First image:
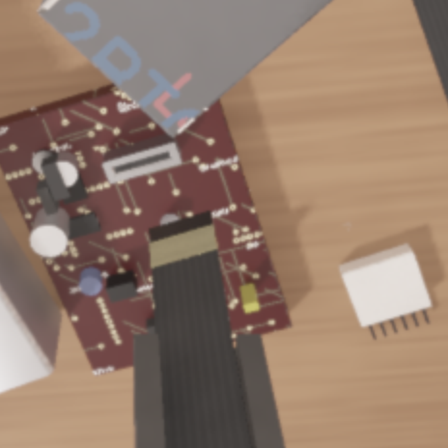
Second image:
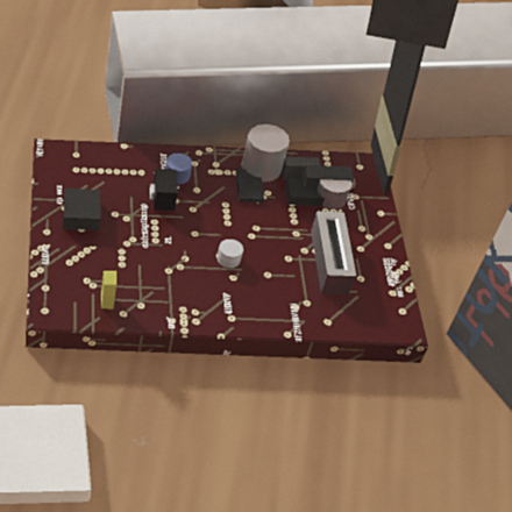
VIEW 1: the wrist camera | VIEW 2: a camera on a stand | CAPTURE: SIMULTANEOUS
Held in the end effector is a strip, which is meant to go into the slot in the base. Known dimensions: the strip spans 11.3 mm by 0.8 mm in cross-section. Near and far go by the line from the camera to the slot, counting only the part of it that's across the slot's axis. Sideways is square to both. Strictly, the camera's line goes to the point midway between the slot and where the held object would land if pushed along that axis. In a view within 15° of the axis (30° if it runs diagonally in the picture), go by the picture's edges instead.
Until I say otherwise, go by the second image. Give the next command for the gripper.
Swing the strip's tail end 5° to the right and 2° further from the camera, pivoting on its tip. Move the strip 2.7 mm to the left and 6.6 mm further from the camera. Then slide it straight in.

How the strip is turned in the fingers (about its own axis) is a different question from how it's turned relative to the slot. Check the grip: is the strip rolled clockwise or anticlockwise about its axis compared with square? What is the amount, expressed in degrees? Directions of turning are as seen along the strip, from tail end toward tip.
anticlockwise, 21°

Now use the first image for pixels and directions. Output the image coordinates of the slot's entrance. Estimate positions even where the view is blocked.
(141, 163)

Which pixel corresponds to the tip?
(180, 220)

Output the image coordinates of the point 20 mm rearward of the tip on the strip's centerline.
(189, 303)

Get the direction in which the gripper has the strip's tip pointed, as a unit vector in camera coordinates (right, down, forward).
[0.00, -0.46, 0.89]

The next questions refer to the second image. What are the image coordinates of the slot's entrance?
(336, 242)

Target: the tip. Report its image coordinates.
(379, 169)

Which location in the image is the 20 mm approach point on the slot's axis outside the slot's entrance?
(364, 159)

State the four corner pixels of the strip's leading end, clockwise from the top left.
(370, 145), (375, 144), (388, 194), (383, 194)

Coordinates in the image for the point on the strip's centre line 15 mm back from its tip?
(397, 94)

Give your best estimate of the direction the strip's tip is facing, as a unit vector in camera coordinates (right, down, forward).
[0.05, 0.61, 0.79]

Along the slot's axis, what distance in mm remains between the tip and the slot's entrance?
24.4 mm

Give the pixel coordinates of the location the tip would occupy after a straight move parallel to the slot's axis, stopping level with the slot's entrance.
(342, 272)

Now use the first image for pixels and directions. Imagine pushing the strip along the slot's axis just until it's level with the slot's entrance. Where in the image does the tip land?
(175, 153)
